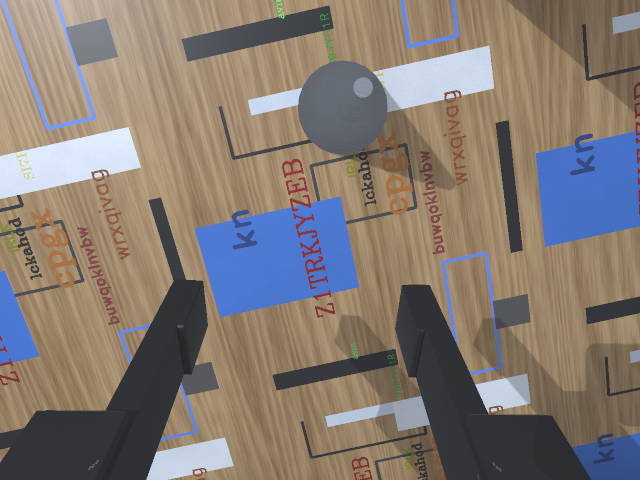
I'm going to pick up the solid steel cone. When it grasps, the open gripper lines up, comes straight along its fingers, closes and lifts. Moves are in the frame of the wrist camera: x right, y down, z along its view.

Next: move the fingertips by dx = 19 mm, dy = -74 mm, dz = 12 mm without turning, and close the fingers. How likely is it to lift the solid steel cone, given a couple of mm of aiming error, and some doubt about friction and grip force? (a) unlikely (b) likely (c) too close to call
b

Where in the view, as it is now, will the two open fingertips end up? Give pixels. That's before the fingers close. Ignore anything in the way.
(274, 74) and (448, 81)

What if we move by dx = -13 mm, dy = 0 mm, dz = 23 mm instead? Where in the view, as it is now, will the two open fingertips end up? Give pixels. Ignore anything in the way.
(187, 293) and (350, 296)

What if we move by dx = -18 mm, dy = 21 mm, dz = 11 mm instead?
(160, 363) and (337, 366)

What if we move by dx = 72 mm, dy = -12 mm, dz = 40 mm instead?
(415, 258) and (558, 262)

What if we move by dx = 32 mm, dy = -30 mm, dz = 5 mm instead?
(312, 205) and (495, 211)
